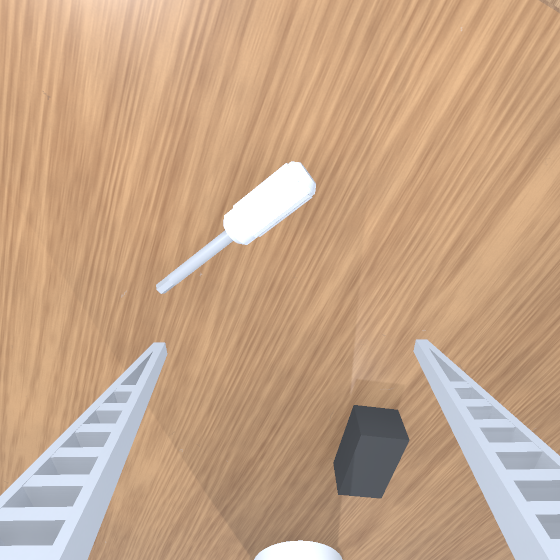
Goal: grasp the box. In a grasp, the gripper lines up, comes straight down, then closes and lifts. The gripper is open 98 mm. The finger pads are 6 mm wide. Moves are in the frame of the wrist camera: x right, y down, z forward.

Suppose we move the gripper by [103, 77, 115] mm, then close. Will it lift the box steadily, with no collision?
No

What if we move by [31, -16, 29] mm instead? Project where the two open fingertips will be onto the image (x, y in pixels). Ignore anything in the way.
[251, 303] and [457, 301]

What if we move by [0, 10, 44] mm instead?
[193, 351] and [382, 349]

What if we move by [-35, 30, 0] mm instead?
[78, 425] and [326, 422]

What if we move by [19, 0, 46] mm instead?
[230, 331] and [418, 329]
